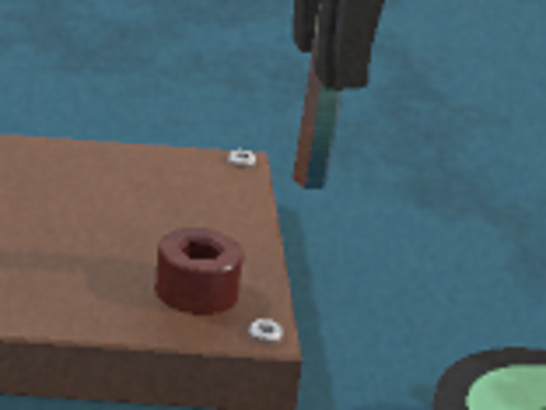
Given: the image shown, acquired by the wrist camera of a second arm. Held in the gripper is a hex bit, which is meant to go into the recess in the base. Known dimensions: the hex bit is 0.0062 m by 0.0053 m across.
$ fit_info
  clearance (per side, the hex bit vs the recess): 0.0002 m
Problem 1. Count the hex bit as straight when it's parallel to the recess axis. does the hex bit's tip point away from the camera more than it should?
yes
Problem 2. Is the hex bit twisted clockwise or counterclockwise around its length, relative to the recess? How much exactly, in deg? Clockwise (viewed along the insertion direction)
Hard to tell from this view: somewhere between 10° clockwise and 33° counterclockwise. I'd look again from closer, or from another side.
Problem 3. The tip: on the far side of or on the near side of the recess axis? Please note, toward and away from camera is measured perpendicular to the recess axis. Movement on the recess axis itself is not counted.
far side
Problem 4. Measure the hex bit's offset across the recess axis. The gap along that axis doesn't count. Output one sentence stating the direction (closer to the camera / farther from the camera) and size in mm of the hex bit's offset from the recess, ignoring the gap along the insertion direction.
The hex bit is 5.5 mm farther from the camera.
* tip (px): (310, 180)
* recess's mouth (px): (201, 247)
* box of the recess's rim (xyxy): [182, 238, 219, 257]
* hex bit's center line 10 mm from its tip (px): (317, 132)
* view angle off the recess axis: 60°
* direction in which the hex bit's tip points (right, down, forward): [-0.06, 0.86, 0.50]
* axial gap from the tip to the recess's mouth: 12.2 mm
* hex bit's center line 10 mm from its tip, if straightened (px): (316, 126)
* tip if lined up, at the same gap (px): (207, 183)
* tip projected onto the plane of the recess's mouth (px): (301, 244)
